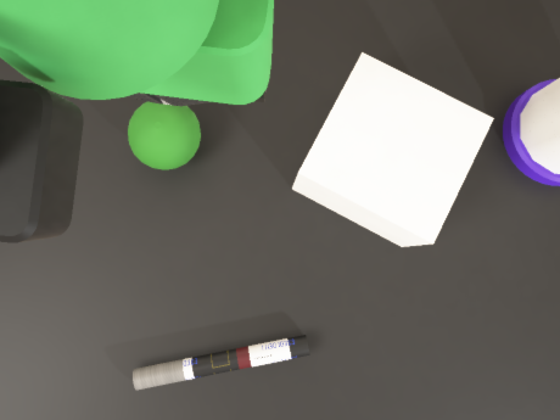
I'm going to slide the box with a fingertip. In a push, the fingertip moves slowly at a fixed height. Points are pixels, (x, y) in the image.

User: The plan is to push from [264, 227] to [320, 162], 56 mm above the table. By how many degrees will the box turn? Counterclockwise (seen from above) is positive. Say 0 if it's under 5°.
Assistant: -13
